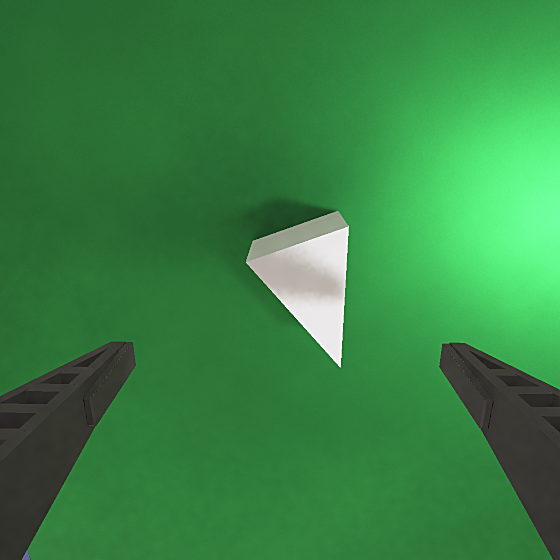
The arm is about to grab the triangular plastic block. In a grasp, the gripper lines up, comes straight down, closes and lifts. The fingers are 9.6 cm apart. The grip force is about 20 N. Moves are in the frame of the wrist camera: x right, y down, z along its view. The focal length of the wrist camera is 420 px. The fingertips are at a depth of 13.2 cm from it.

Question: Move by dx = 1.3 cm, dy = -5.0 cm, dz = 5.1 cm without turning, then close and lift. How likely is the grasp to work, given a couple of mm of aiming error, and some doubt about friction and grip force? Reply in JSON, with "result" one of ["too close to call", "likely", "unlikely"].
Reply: {"result": "too close to call"}
